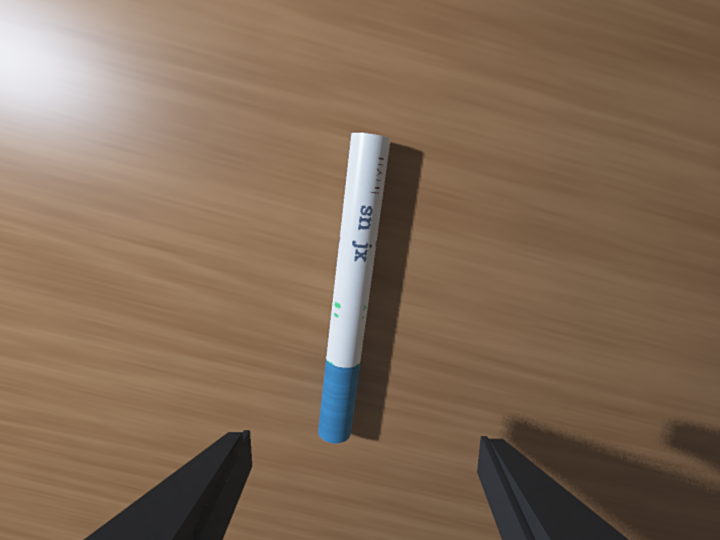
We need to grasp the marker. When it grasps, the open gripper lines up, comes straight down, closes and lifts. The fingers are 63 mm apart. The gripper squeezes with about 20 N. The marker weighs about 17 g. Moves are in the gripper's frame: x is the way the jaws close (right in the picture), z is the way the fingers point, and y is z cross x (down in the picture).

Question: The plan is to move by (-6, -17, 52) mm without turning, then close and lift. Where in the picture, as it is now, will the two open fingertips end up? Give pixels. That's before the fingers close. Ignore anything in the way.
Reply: (273, 321) and (429, 324)

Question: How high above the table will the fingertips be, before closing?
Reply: 27 mm

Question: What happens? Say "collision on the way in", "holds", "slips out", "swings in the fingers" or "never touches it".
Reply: never touches it
